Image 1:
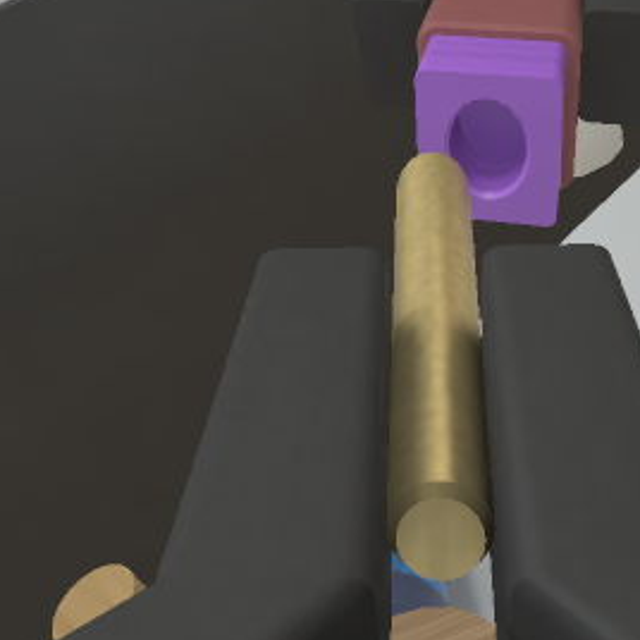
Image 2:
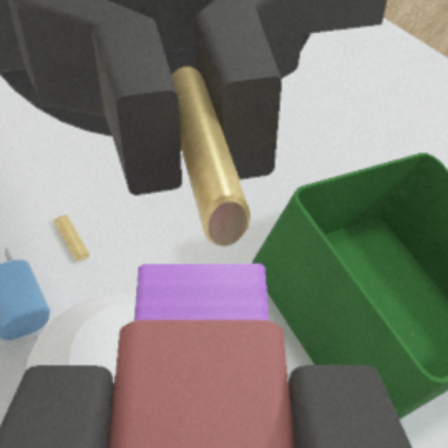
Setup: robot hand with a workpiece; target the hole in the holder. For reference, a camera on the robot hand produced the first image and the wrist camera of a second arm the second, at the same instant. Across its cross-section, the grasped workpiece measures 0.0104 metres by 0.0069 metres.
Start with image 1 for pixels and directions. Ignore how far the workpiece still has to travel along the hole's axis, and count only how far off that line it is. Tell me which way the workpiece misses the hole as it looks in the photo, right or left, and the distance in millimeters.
Left, 4 millimeters
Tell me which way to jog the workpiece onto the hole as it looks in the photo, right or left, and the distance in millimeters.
Right, 4 millimeters
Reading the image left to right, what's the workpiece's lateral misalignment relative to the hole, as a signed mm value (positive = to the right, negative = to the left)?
-4 mm
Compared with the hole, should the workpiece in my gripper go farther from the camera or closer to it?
It should go farther from the camera.
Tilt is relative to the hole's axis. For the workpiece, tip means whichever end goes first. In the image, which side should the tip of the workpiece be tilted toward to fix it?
Right
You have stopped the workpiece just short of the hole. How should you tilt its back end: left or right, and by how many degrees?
Left, 12°
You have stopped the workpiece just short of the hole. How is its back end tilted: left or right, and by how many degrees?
Right, 12°
